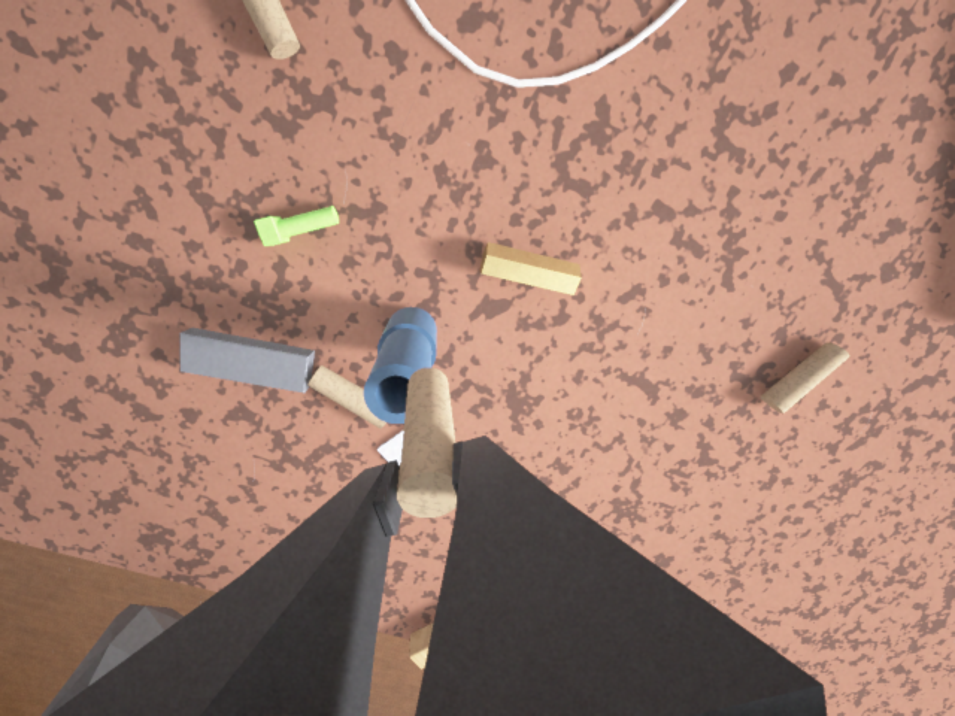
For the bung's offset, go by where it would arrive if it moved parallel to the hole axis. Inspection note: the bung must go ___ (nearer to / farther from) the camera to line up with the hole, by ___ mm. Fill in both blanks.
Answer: Farther from, 8 mm

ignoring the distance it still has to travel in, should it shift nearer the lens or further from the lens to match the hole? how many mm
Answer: further from the lens, 8 mm

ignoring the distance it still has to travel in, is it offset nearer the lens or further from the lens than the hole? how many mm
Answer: nearer the lens, 8 mm

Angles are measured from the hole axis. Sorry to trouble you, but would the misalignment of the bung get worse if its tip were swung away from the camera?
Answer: No

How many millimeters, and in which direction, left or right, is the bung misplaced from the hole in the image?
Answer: 9 mm, right

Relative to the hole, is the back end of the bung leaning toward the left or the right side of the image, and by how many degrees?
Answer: Toward the right side, 3 degrees
